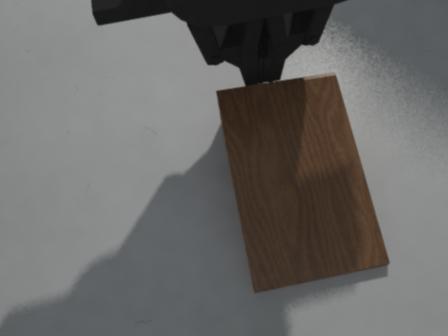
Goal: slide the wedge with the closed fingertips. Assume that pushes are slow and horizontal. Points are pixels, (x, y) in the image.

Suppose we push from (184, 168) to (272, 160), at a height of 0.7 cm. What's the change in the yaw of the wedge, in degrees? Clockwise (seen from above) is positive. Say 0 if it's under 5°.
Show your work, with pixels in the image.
In the image, it goes mostly right.
The center of mass is at (291, 156).
The push's line passes through the center of mass.
Pushing right, through the center of mass, slides it with almost no turn.
Answer: 0
